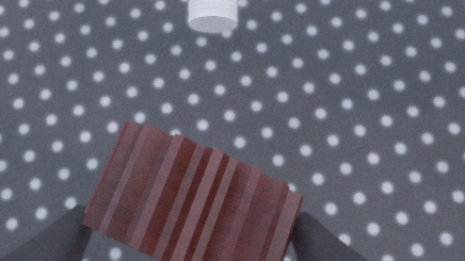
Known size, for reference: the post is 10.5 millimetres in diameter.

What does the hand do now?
Tilt the held piece's back end 21 deg right, pivoting on its leading end. Shift the held piece 5.2 mm toward the camera. Then guide it straight on.
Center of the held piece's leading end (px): (211, 161)
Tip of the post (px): (212, 24)
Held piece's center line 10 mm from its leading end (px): (192, 210)
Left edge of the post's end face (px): (188, 24)
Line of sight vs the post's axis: 70 deg
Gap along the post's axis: 27.6 mm
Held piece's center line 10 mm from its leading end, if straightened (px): (210, 214)
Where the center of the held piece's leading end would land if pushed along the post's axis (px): (213, 32)
